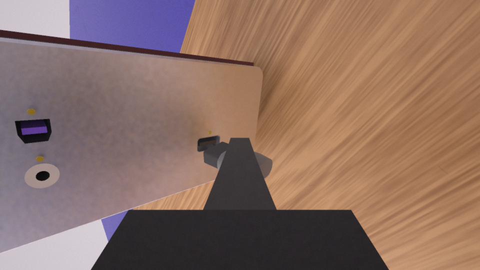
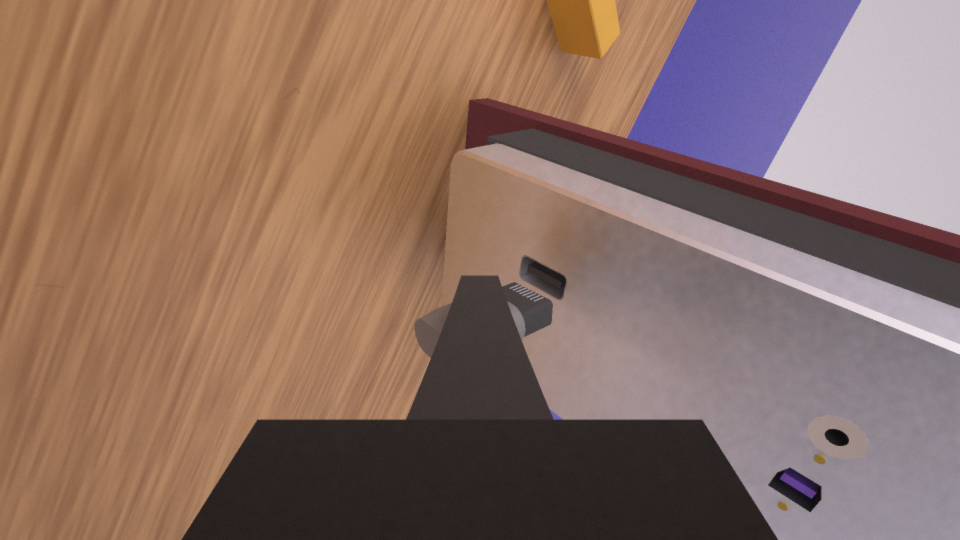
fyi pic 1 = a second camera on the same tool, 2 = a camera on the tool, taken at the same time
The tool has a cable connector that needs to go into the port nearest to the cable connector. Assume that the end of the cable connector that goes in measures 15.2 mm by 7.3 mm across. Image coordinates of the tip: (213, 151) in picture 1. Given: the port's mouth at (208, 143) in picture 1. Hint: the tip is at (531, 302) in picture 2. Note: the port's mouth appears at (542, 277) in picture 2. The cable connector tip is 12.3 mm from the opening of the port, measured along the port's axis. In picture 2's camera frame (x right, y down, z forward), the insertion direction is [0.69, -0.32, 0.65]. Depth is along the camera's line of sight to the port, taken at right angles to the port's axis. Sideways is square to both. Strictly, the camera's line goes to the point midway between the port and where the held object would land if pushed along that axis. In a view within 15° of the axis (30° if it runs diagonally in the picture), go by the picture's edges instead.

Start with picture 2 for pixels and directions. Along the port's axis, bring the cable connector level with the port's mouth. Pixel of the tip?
(558, 286)

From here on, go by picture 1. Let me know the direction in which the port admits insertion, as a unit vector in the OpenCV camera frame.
[-0.69, -0.28, 0.67]

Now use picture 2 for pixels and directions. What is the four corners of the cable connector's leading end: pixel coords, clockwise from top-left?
(513, 280), (553, 301), (552, 326), (512, 304)

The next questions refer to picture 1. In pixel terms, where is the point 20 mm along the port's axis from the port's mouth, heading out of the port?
(231, 154)

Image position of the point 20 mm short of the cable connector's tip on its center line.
(243, 163)

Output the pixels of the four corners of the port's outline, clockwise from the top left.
(197, 138), (219, 135), (218, 147), (197, 152)

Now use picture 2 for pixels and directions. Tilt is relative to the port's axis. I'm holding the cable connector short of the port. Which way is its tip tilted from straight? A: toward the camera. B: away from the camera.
A

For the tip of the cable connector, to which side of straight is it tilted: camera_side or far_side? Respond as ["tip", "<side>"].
["tip", "camera_side"]

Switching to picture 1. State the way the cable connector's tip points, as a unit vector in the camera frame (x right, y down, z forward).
[-0.78, -0.25, 0.57]

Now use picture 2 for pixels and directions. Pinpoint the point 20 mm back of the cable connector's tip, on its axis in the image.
(472, 327)

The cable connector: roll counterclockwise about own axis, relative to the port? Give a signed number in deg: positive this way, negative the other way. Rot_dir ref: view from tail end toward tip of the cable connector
9

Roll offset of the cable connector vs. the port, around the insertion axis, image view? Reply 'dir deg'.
ccw 9

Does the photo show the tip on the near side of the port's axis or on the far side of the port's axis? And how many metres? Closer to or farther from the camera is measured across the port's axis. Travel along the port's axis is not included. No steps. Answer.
0.0036 m to the near side

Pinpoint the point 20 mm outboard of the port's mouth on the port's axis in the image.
(496, 302)

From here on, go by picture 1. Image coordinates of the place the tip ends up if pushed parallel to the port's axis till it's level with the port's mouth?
(200, 144)

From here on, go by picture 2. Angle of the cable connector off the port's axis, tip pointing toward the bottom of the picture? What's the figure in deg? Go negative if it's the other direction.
6

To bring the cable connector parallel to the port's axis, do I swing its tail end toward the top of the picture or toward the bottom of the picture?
Down

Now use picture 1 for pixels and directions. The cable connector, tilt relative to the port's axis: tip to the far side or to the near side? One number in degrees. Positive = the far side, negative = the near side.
-7

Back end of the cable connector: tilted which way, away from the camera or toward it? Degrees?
Away from the camera, 7°
